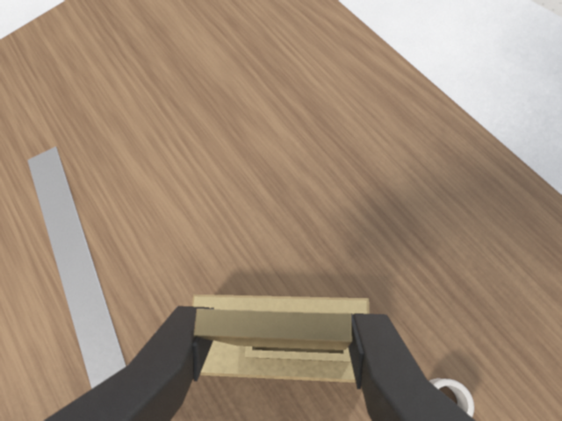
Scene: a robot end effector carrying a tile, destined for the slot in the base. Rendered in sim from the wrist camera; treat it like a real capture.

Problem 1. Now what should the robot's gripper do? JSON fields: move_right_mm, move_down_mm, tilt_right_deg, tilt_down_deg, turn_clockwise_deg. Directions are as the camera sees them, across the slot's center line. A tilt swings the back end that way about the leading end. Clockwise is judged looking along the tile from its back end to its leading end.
{"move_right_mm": -0.1, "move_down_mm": 0.0, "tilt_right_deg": 0, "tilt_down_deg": 0, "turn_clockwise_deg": 0}
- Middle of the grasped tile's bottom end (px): (290, 338)
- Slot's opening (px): (297, 343)
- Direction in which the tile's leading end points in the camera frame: [0.12, 0.35, 0.93]
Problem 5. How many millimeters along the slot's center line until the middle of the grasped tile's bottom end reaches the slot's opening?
Hard to tell from nearly end-on: roughly 13 to 30 mm. A look from the side would help.
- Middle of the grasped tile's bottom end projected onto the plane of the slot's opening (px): (297, 343)
